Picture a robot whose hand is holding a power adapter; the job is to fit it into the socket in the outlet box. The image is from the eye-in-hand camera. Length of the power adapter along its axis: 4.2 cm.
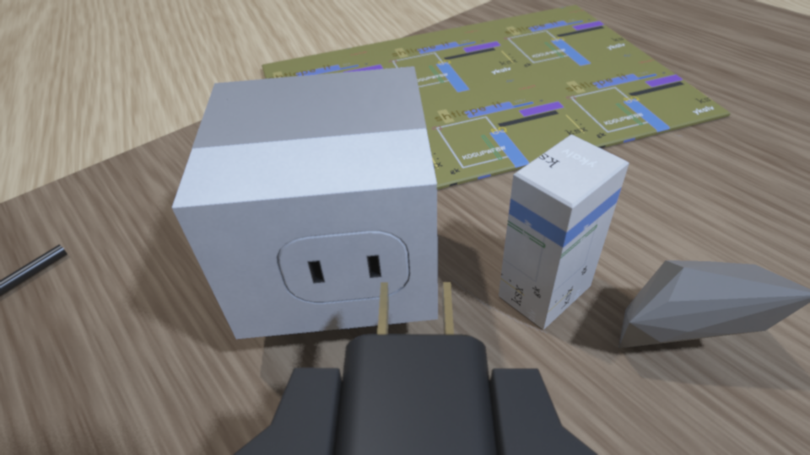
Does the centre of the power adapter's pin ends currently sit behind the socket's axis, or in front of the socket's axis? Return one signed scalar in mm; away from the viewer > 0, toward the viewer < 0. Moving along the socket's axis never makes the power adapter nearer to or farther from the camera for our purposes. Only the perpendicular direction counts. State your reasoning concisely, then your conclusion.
Tip at x=415, y=291, socket at x=345, y=269
Gap along the axis ≈ 8.6 mm
Pushed straight in, it lands at x=411, y=260
Its miss has a component of 5.1 px toward the viewer
Scale that way ≈ 3.02 px/mm
Offset = 5.1 / 3.02 = 1.7 mm
Answer: -1.7
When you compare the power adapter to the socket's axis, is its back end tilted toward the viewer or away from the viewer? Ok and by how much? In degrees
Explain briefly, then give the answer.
Tip at x=415, y=291
30 mm back along its center line: x=415, y=430
If it were straight, that would be at x=432, y=432
The difference has a component of 1.8 px toward the viewer
At about 2.64 px/mm, that's 1.8 / 2.64 = 0.7 mm
Its back end leans asin(0.7 / 30) = 1° that way, so its tip points away from the viewer
Answer: toward, 1°
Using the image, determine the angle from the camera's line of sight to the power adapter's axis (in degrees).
50°
